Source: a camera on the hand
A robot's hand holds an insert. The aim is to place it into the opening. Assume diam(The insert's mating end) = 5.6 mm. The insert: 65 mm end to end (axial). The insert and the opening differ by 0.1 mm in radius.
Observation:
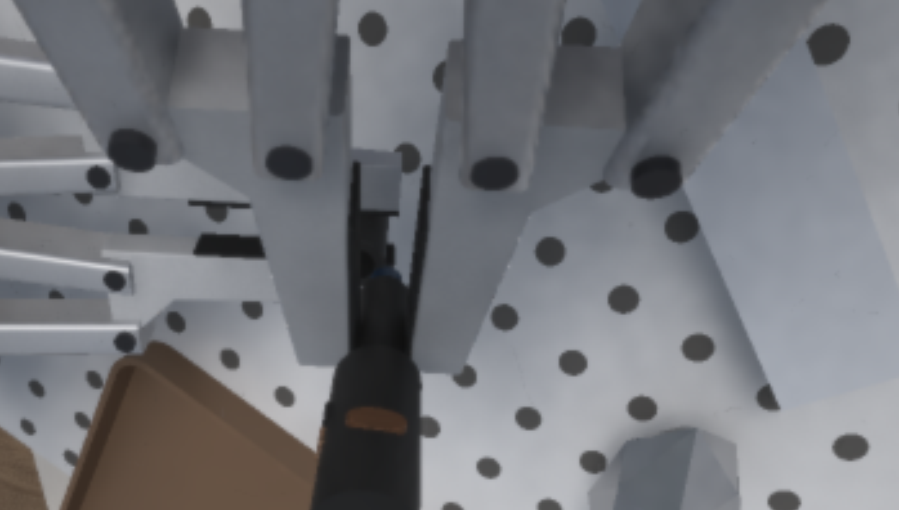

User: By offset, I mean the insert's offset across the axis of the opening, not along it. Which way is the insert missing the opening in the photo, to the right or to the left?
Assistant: It's missing it to the right.

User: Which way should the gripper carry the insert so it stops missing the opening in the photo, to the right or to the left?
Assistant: It should carry it to the left.
